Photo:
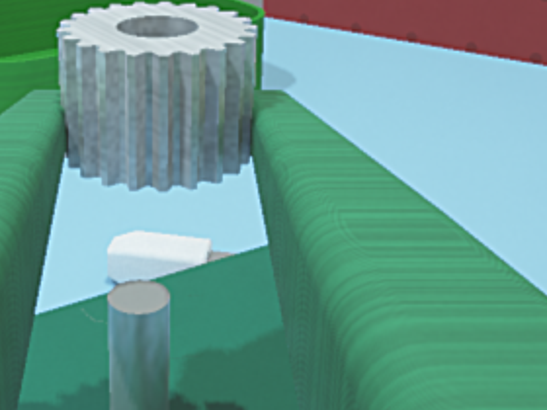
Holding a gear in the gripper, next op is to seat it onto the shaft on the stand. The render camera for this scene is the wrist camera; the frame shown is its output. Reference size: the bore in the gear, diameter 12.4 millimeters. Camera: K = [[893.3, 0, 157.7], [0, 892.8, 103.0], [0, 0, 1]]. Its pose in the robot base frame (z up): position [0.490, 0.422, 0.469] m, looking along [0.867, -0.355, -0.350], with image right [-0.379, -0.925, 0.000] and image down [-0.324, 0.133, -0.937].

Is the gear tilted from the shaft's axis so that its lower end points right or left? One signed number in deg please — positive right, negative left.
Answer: 0
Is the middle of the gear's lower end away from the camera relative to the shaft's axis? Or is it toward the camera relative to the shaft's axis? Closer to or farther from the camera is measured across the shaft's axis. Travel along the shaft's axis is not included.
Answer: Toward
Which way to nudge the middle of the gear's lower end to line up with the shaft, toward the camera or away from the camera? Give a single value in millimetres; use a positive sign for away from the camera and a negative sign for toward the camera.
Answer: 3.6
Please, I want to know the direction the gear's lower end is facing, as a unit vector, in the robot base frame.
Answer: [0.00, 0.00, -1.00]
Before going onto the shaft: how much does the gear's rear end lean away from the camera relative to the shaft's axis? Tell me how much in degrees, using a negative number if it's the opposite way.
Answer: 0
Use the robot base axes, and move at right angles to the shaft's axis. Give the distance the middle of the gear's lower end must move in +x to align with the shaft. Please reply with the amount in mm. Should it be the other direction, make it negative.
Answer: 4.5
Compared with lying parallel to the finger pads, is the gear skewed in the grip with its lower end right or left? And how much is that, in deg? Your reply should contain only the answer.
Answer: 0°
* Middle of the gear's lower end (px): (157, 151)
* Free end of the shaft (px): (138, 296)
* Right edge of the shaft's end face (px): (169, 296)
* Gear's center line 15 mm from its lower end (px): (157, 59)
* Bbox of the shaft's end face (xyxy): [107, 279, 169, 313]
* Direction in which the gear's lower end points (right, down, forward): [0.00, 0.94, 0.35]
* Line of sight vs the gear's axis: 66°
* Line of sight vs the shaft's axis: 57°
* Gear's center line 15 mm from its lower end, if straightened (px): (157, 59)
